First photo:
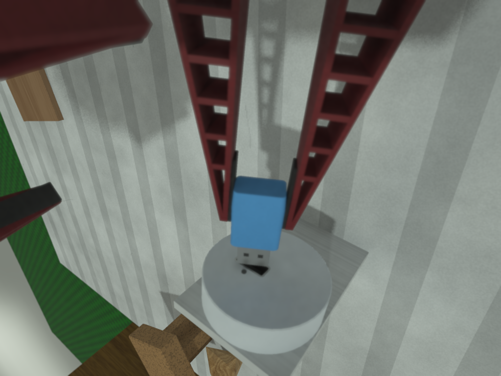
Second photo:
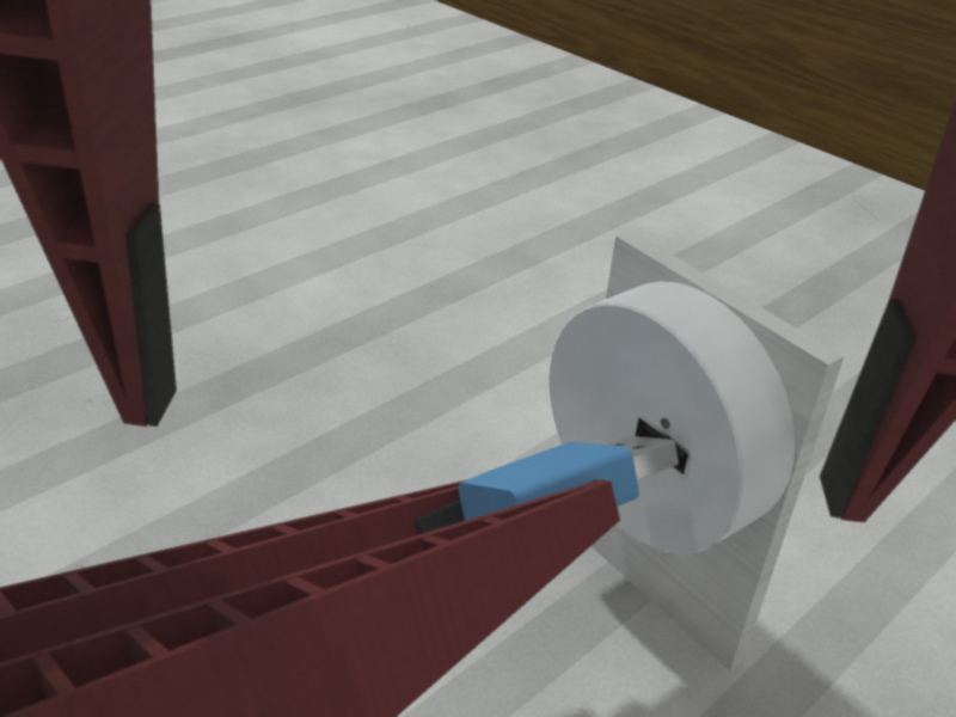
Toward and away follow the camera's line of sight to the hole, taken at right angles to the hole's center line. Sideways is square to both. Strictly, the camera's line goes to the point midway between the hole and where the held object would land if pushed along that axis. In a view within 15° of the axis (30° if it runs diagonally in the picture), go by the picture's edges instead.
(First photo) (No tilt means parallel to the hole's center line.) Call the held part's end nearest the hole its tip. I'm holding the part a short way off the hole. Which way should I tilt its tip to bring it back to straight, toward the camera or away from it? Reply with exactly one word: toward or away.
toward
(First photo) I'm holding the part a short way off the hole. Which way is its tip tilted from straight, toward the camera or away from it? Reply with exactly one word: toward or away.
away
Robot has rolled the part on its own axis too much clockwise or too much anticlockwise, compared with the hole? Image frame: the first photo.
anticlockwise
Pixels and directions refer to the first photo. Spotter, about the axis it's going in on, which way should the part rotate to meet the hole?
Clockwise
